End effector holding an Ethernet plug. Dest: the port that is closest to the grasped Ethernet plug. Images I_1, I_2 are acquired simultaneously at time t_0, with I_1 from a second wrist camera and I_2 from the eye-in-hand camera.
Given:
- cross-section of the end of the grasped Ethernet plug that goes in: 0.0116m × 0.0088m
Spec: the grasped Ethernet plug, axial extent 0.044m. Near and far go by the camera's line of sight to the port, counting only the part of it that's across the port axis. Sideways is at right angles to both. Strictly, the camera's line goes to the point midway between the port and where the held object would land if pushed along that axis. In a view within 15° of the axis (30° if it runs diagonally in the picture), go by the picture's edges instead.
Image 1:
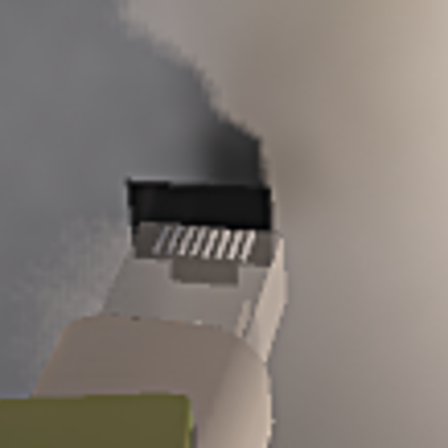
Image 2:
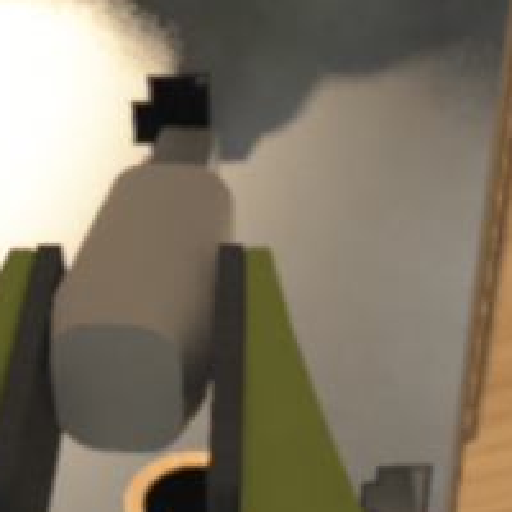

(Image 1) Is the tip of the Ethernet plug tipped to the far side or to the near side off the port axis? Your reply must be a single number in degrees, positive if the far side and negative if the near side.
-8
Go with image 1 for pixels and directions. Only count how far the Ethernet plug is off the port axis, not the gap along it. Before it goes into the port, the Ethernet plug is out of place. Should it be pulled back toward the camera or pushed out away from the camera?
Pushed out
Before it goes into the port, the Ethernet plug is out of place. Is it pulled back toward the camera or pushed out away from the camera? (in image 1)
Pulled back
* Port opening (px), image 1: [201, 223]
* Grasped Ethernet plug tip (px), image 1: [215, 258]
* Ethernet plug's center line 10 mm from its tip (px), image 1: [184, 339]
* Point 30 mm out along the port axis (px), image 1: [110, 431]
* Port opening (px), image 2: [179, 122]
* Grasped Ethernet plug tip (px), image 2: [192, 173]
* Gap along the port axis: 8.3 mm
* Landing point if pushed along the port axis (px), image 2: [193, 144]
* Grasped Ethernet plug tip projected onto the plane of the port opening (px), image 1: [234, 209]
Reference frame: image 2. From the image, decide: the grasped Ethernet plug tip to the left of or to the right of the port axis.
Right
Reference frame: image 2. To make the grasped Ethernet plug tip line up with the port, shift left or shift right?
Left
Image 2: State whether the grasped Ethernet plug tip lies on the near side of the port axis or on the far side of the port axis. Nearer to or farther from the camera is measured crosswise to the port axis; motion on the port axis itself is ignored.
Far side
